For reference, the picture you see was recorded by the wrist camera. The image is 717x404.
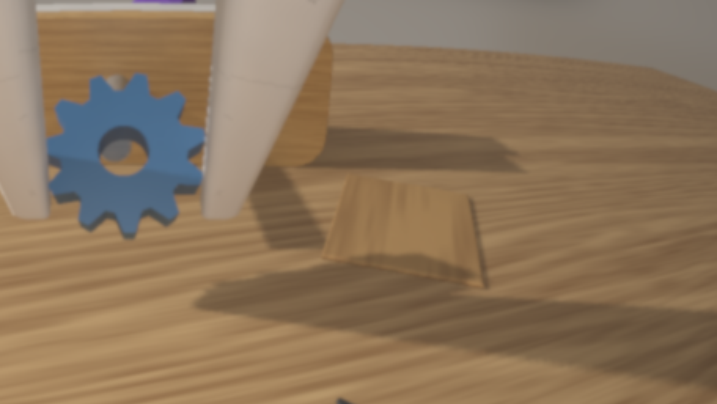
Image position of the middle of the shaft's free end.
[114, 147]
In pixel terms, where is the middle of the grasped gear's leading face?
[123, 163]
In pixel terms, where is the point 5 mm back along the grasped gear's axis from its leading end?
[123, 156]
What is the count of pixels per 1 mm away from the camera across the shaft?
5.2
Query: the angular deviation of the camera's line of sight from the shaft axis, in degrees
17 degrees
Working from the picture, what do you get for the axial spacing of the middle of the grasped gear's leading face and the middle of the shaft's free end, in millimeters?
10.7 mm
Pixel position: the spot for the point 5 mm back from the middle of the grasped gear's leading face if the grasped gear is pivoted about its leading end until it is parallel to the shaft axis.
[123, 172]
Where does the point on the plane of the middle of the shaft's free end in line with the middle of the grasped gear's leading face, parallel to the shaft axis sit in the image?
[123, 145]
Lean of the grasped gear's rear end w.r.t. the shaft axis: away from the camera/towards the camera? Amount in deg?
towards, 31 degrees
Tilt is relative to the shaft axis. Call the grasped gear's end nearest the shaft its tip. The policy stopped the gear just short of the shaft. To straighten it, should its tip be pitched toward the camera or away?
Its tip should be pitched toward the camera.
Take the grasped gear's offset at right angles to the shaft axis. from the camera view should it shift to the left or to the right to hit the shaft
to the left
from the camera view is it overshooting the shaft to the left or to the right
to the right
